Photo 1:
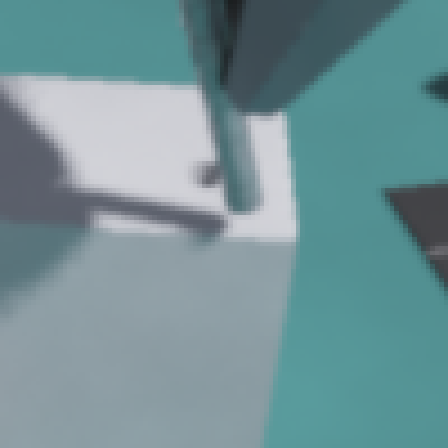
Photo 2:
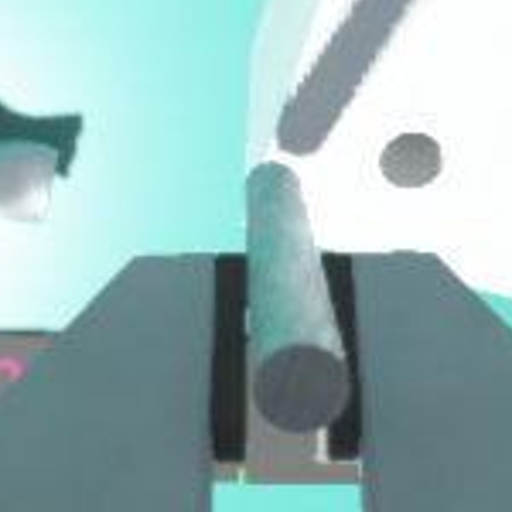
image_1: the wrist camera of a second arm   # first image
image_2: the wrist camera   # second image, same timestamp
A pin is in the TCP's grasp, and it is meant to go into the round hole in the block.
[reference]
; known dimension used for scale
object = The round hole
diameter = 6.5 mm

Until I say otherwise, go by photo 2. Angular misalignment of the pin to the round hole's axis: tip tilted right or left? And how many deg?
Left, 4°
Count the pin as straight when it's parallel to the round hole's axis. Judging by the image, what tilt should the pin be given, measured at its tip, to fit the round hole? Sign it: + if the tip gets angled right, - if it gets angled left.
4°
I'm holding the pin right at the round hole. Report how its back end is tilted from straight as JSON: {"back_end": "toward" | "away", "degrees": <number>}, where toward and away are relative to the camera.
{"back_end": "toward", "degrees": 15}
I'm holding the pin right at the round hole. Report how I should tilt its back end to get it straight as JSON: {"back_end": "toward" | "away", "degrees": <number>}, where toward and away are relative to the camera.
{"back_end": "away", "degrees": 15}
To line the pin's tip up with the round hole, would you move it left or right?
Right
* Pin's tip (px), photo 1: [244, 202]
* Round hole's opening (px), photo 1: [206, 174]
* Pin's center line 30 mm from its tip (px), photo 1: [205, 20]
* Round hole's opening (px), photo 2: [412, 161]
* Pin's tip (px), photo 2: [272, 189]
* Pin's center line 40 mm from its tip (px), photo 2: [295, 348]
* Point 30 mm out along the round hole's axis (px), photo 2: [450, 351]
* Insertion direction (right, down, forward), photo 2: [0.01, -0.48, 0.88]
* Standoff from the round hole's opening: 5 mm
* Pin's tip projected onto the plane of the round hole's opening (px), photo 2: [273, 165]
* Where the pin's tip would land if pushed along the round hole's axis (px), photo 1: [241, 230]
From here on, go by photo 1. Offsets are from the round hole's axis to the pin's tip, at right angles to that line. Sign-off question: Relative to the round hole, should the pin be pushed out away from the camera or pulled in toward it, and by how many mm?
Out away from the camera, 12 mm
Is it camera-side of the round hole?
Yes.
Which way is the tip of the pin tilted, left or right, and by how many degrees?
Right, 15 degrees
